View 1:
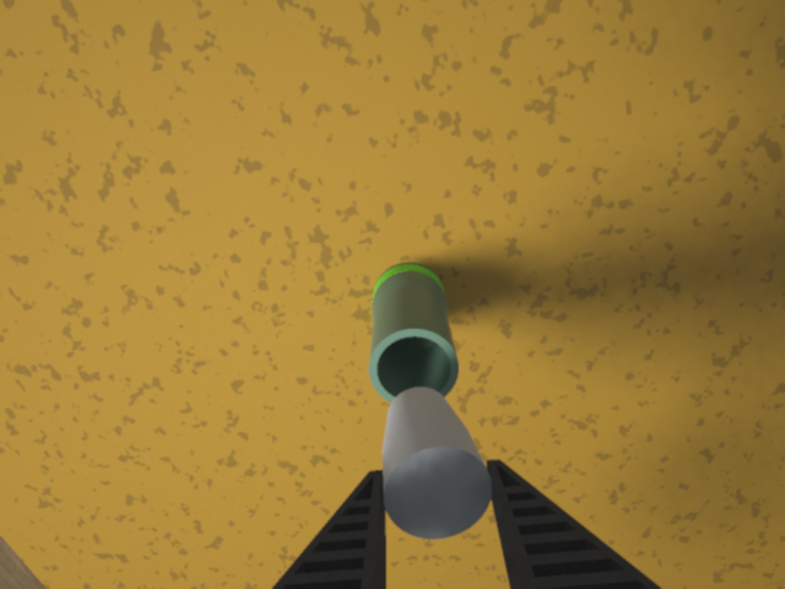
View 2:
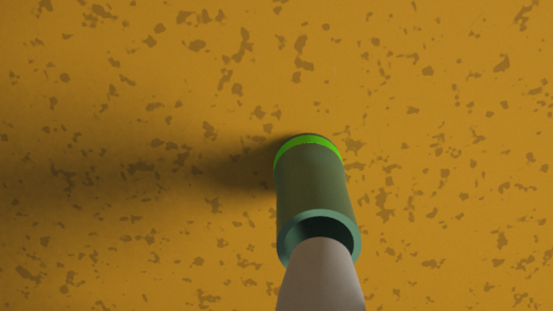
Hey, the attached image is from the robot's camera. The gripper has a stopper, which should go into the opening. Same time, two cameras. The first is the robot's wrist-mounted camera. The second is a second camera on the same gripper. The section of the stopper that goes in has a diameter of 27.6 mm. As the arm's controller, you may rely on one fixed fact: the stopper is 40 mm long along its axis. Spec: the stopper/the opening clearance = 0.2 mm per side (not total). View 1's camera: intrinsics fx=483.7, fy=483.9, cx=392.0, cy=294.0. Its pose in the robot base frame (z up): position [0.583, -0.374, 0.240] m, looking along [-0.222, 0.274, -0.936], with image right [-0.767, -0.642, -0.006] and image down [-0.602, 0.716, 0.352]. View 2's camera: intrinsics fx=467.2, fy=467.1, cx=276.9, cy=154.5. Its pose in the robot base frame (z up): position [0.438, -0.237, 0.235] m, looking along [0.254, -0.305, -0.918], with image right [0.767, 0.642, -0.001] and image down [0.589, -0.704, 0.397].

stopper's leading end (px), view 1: (418,415)
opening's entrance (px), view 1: (413,369)
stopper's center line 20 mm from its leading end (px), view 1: (427,449)
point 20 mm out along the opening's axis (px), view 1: (415,399)
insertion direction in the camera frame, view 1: [0.01, -0.35, 0.94]
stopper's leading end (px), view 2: (320,261)
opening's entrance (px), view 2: (318,246)
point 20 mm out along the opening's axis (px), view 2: (323,278)
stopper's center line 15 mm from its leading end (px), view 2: (320,292)
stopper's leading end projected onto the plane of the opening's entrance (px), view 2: (316,231)
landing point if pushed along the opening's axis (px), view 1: (416,385)
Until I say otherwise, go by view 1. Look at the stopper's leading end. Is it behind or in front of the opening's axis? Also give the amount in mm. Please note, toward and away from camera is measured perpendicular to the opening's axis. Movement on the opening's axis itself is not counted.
6.9 mm behind
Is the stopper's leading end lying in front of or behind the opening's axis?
behind
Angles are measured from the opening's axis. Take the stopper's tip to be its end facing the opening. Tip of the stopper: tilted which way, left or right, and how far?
5° to the left
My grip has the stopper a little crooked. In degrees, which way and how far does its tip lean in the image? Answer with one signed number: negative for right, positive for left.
5°
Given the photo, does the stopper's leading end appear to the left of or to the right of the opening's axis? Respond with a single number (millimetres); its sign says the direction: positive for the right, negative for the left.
0.6
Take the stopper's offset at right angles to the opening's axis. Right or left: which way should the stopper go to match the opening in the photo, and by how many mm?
Left, 0.6 mm
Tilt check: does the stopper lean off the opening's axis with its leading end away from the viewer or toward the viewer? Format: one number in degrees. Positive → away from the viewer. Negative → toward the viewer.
4
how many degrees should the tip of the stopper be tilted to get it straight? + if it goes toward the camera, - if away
+4°
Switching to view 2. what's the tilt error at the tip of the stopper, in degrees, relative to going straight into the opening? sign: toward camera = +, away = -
+3°
